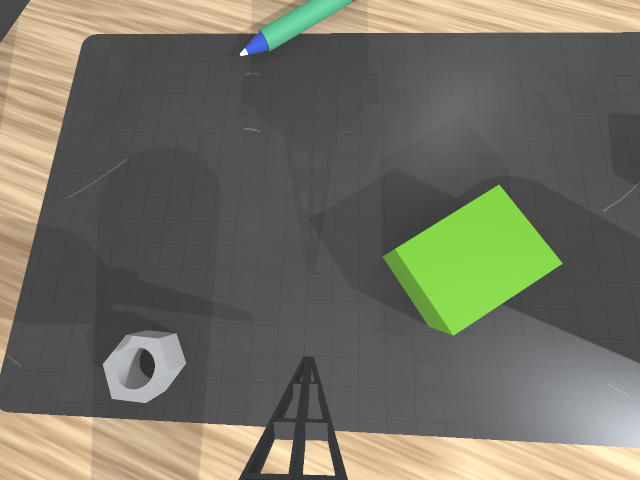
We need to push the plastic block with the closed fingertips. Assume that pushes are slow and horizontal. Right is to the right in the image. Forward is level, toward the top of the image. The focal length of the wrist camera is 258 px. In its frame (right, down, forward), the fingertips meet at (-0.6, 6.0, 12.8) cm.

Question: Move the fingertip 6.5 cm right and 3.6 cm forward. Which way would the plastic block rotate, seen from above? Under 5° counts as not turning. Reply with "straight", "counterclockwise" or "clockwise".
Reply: straight

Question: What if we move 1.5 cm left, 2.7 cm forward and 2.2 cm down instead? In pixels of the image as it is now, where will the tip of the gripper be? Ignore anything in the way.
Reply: (287, 302)

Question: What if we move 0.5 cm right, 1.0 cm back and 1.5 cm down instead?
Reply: (319, 372)
